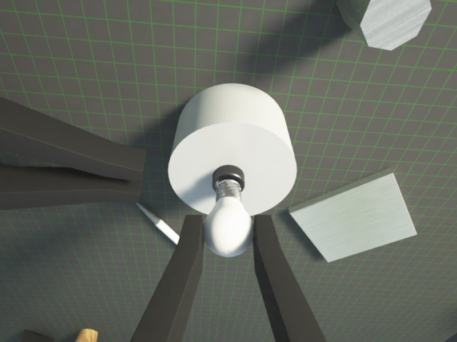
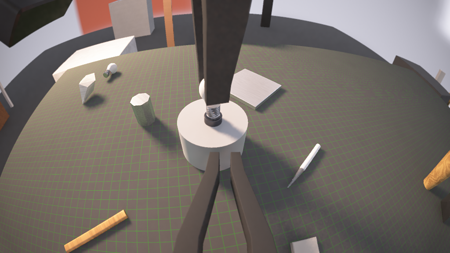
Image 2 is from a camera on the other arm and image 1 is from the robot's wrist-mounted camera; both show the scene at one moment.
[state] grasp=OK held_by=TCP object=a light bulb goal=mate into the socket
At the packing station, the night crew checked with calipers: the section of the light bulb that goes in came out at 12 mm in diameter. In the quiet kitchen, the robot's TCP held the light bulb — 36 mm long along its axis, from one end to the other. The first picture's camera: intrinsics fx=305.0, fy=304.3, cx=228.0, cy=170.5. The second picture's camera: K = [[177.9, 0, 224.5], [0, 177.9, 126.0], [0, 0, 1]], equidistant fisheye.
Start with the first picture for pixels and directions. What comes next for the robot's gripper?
It's lined up and straight, so guide it straight in.
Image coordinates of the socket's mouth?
(228, 185)
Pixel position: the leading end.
(228, 187)
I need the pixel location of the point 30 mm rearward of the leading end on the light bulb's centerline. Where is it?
(228, 239)
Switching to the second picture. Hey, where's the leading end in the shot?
(213, 114)
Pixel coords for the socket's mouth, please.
(213, 115)
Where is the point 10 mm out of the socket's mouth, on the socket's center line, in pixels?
(213, 106)
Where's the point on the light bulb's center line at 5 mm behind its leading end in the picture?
(213, 109)
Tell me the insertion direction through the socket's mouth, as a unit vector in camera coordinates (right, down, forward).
[-0.04, 0.69, 0.72]
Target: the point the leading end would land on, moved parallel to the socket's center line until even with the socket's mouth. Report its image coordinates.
(213, 115)
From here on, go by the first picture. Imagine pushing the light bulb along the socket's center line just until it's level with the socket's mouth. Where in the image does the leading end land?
(228, 186)
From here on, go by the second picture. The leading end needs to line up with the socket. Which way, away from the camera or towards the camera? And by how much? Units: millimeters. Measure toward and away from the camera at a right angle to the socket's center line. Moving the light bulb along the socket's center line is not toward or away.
0 mm
